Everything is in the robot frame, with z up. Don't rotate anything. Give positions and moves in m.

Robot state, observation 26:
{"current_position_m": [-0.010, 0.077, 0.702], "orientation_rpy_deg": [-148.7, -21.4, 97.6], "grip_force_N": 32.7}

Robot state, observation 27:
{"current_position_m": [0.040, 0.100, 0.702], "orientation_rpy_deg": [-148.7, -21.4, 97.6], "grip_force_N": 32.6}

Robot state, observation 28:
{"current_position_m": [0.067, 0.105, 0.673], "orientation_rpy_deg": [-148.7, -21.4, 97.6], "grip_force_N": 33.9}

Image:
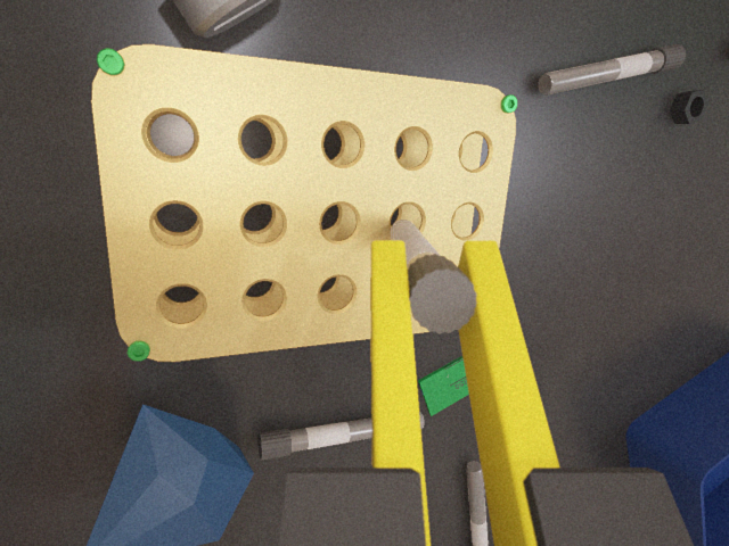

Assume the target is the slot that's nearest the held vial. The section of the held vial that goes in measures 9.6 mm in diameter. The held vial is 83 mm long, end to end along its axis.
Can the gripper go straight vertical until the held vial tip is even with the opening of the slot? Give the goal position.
[0.067, 0.105, 0.669]
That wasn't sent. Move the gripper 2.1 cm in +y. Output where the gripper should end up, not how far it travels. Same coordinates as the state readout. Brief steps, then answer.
Now at [0.067, 0.105, 0.673]
Move by [0.000, 0.021, 0.000]
x: 0.067 + 0.000 = 0.067
y: 0.105 + 0.021 = 0.126
z: 0.673 + 0.000 = 0.673
Answer: [0.067, 0.126, 0.673]
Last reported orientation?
[-148.7, -21.4, 97.6]
